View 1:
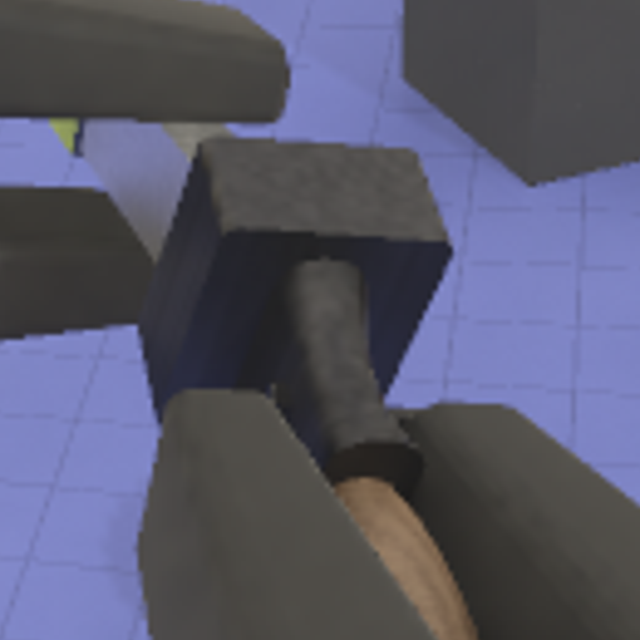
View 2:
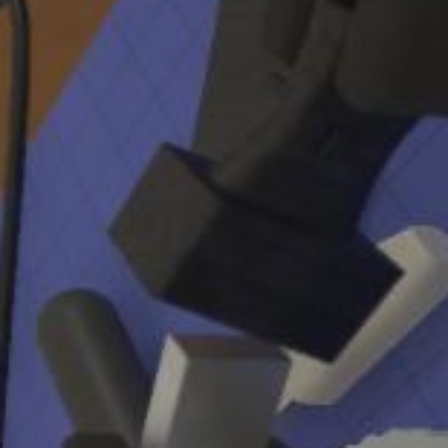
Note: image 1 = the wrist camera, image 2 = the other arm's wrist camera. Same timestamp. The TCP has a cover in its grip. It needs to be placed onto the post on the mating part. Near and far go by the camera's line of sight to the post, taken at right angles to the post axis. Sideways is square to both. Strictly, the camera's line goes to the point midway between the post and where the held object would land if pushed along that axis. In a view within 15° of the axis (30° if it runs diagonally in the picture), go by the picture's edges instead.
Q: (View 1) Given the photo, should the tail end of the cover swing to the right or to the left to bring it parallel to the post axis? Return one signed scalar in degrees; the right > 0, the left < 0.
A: 2.9
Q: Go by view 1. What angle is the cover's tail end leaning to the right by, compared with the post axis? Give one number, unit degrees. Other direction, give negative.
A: -2.9
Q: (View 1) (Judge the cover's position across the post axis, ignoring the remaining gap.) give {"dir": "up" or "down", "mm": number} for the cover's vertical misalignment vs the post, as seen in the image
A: {"dir": "up", "mm": 2}
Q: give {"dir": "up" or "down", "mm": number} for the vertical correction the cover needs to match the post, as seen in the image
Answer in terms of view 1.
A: {"dir": "down", "mm": 2}
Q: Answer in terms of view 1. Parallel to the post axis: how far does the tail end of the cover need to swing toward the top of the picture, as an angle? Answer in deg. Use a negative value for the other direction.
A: 19.9
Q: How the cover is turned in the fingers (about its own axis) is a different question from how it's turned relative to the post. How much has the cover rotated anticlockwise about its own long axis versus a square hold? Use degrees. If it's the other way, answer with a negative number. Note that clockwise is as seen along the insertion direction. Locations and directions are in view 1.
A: 0.4
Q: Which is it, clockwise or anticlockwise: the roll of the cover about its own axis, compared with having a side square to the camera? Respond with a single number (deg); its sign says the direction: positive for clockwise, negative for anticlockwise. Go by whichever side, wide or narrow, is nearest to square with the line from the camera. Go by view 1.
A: 26.4
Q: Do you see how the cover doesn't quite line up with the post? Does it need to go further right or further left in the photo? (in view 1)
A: It needs to go further left.
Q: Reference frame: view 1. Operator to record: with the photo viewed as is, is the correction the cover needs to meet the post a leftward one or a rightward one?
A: Leftward
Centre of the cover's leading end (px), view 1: [270, 243]
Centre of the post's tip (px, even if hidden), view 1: [232, 247]
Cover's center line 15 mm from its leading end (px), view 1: [312, 392]
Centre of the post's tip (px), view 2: [229, 346]
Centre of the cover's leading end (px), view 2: [214, 296]
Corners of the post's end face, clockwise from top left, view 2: [168, 333], [269, 335], [293, 360], [187, 358]
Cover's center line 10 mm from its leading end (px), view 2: [279, 203]
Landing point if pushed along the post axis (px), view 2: [201, 342]
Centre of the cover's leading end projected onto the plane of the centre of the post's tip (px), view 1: [250, 219]
